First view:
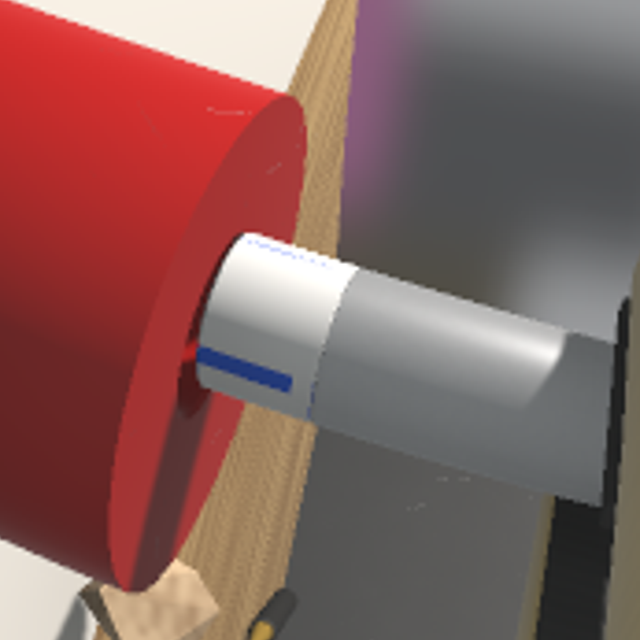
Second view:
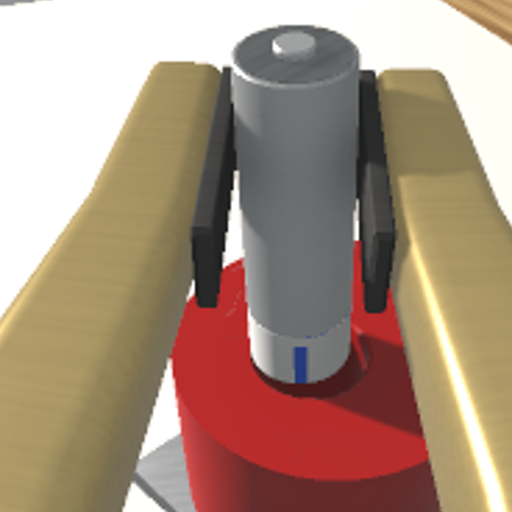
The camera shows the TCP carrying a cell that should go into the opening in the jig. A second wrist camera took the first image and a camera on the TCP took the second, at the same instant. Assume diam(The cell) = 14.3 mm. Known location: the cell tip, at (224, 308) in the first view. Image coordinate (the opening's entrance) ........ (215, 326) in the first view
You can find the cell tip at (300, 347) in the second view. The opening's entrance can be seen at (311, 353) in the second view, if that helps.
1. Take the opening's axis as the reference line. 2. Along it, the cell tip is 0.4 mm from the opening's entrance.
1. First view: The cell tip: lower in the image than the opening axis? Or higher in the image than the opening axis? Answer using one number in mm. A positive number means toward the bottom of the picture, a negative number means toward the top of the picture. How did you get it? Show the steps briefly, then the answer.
Leading end at (224, 308), opening at (215, 326)
Gap along the axis ≈ 0.4 mm
Pushed straight in, it lands at (220, 307)
Its miss has a component of 20.1 px toward the top of the picture
Scale that way ≈ 11.26 px/mm
Offset = 20.1 / 11.26 = 1.8 mm
Final answer: -1.8

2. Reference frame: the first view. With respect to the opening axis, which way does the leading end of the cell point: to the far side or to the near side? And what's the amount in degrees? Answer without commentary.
Far side, 2 deg
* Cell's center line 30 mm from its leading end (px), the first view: (550, 409)
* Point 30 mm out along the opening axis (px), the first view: (538, 433)
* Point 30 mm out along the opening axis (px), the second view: (318, 197)
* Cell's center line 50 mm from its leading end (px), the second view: (295, 51)
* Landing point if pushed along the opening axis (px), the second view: (300, 348)

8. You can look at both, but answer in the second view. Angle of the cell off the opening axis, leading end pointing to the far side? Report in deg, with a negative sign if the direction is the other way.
1
